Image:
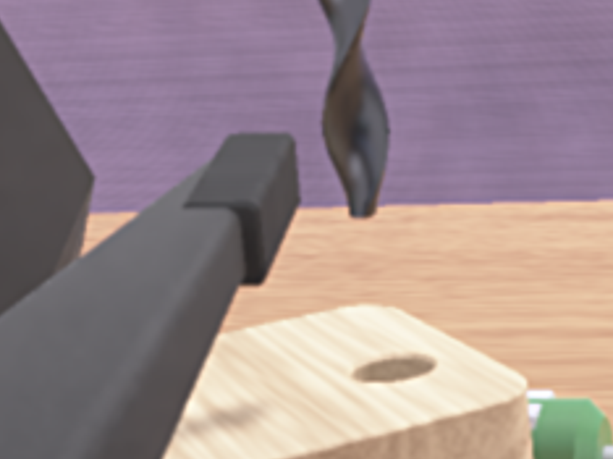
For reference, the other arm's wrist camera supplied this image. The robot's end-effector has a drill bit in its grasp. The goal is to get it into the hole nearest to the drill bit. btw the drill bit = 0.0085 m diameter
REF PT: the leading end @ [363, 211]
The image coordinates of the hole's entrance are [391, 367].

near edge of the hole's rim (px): [393, 381]
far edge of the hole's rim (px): [390, 354]
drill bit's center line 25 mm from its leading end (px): [345, 15]
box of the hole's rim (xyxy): [349, 353, 433, 381]
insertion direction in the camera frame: [0.07, 0.98, 0.20]
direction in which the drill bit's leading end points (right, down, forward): [0.06, 0.98, 0.21]
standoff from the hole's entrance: 22.1 mm
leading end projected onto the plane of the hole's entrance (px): [378, 376]
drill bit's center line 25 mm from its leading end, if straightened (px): [344, 15]
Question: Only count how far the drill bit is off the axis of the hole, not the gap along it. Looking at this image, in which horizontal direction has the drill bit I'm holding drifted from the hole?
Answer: To the left.
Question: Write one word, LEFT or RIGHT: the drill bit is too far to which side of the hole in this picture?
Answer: LEFT
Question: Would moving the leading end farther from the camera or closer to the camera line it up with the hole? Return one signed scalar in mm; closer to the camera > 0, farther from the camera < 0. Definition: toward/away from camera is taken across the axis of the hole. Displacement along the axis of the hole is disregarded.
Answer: -3.0
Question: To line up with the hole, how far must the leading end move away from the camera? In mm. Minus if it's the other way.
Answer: +3.0
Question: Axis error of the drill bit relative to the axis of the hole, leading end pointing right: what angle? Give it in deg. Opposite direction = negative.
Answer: 0
